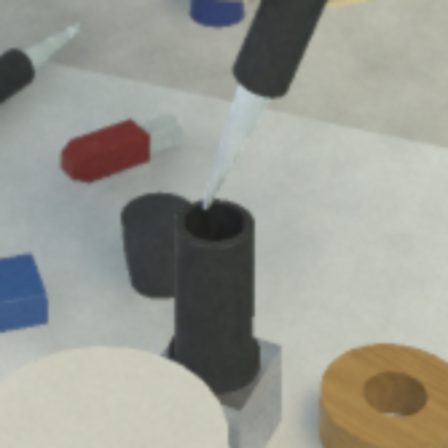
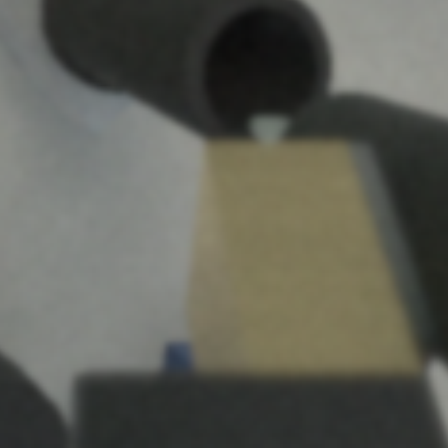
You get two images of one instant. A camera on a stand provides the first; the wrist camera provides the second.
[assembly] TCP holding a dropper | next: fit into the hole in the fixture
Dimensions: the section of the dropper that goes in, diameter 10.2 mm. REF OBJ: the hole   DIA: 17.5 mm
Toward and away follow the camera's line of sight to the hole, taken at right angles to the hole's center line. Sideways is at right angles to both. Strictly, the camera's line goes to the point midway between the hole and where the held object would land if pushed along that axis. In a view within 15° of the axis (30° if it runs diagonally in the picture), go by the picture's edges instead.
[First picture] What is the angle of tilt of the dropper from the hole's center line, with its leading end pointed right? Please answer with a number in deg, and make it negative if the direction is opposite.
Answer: -20

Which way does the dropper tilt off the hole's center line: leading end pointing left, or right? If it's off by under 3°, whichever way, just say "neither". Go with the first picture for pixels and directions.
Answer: left

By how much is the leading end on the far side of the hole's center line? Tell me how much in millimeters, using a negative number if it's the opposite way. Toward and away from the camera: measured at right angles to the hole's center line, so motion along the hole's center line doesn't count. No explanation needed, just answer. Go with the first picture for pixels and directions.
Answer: +6.2
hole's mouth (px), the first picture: (214, 221)
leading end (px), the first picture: (205, 207)
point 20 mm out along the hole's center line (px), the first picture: (214, 160)
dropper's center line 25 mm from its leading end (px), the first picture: (236, 134)
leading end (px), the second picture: (258, 125)
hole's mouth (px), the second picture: (261, 72)
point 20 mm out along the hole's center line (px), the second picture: (351, 111)
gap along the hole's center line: 0.5 mm
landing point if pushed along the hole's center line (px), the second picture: (256, 124)
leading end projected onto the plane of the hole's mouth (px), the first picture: (205, 208)
